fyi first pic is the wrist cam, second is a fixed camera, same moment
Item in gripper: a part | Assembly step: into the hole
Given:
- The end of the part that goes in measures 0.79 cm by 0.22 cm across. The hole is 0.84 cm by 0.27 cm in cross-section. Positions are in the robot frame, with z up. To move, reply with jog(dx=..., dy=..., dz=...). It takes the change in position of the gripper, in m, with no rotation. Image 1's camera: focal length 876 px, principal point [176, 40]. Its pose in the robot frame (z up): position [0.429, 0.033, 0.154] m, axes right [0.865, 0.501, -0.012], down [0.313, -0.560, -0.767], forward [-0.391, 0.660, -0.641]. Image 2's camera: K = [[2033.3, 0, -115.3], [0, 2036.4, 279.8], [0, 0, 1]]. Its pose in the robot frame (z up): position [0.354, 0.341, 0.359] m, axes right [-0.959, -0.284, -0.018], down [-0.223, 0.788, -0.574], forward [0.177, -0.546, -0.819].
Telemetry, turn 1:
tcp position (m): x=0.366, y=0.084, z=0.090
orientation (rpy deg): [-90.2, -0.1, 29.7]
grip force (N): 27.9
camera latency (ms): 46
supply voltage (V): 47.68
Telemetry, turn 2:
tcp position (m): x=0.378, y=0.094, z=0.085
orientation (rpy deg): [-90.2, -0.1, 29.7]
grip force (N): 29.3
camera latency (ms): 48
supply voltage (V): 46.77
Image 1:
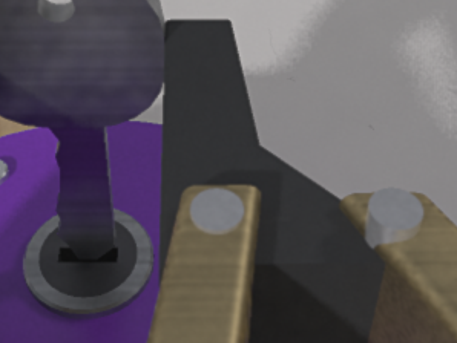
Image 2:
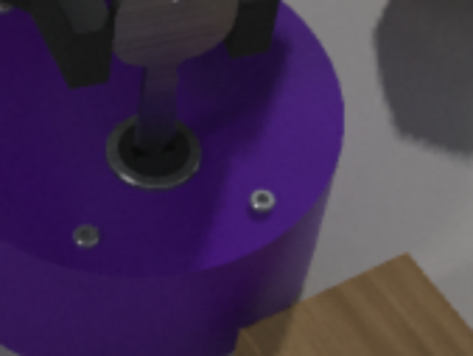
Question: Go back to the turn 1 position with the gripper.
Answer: jog(dx=-0.012, dy=-0.010, dz=0.005)

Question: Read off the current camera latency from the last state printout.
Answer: 48 ms

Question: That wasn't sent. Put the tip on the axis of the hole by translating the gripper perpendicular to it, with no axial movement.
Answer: jog(dx=0.000, dy=0.000, dz=0.000)
